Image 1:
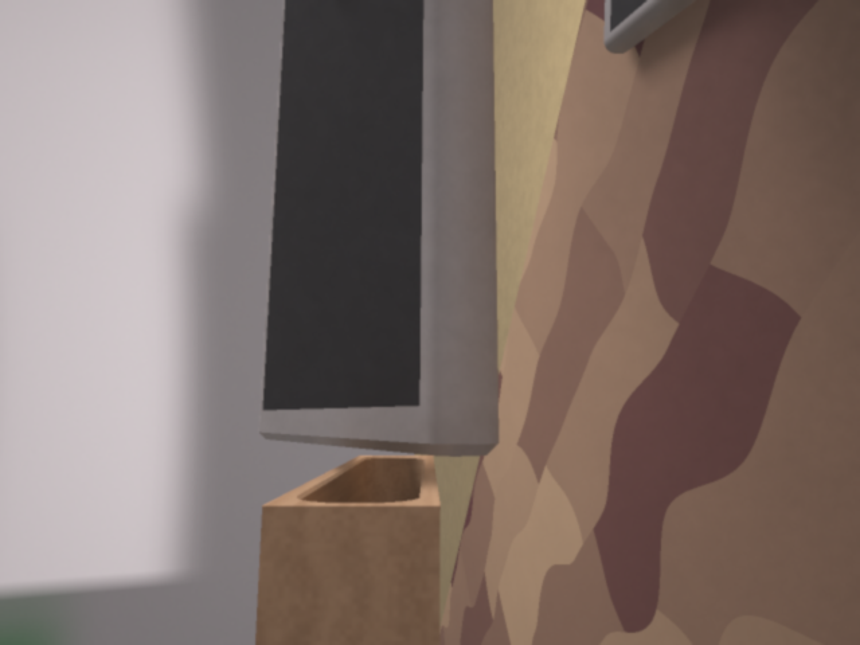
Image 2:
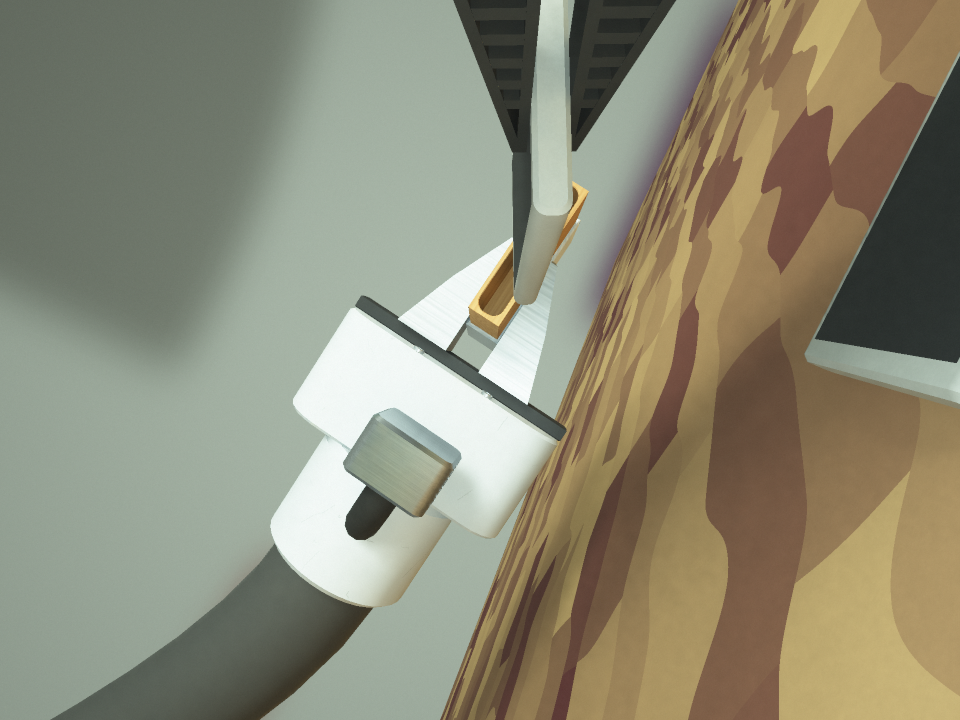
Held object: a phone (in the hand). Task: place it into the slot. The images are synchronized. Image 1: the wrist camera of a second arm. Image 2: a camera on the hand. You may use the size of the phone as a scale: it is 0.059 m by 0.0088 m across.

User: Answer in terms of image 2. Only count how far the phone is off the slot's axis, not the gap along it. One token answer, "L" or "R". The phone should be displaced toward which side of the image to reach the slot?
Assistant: R

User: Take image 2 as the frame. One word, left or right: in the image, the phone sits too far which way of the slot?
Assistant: left

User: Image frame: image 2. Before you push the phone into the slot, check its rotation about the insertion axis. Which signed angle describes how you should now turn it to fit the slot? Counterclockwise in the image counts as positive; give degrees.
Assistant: -34°

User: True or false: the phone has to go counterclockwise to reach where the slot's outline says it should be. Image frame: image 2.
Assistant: False.

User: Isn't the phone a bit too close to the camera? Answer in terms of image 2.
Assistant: No
